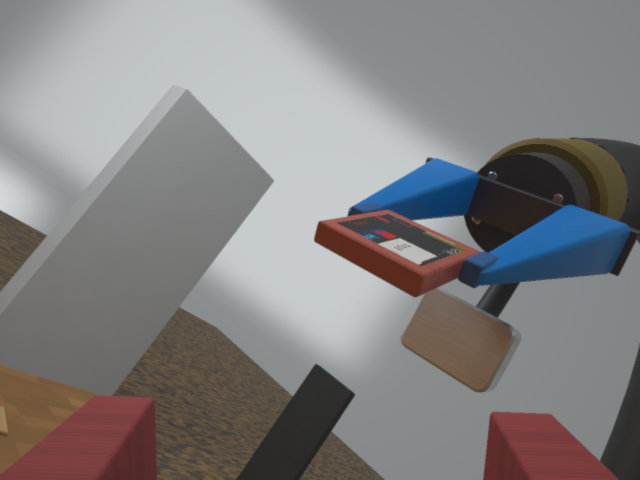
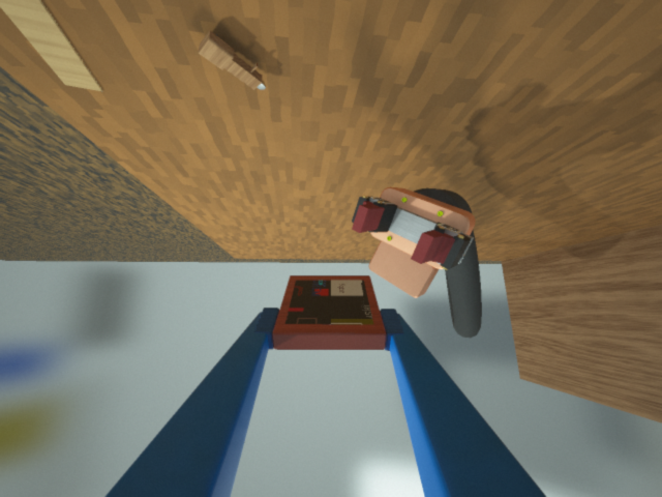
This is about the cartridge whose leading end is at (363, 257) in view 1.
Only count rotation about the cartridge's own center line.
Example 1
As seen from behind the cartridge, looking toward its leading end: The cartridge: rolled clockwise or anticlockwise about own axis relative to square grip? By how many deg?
0°
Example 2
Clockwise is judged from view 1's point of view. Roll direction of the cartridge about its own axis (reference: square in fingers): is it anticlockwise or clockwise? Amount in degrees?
0°
